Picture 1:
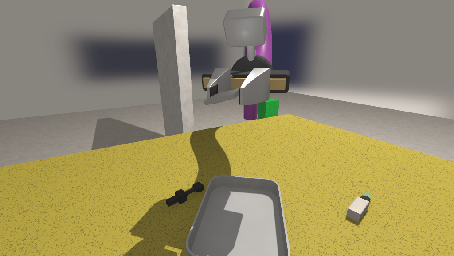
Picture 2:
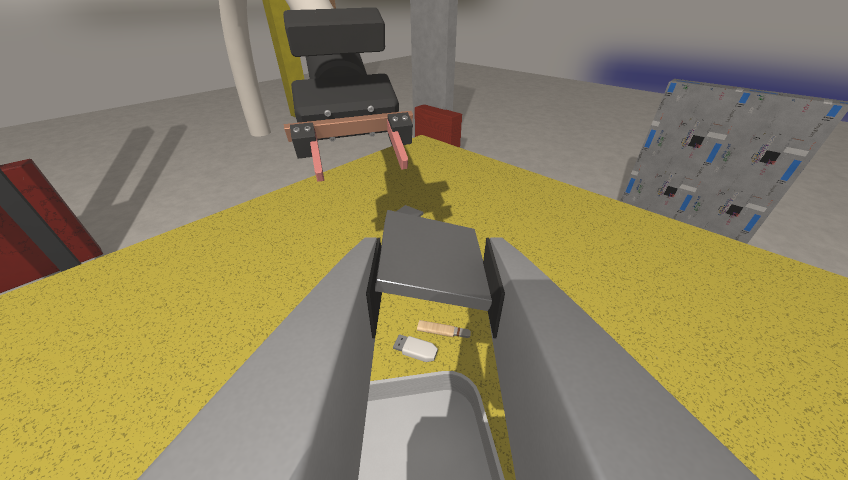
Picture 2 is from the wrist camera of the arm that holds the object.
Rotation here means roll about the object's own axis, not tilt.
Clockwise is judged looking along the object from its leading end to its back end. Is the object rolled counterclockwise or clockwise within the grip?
Counterclockwise
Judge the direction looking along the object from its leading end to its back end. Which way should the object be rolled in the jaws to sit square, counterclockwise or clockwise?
Clockwise
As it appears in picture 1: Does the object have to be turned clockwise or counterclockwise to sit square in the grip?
Clockwise
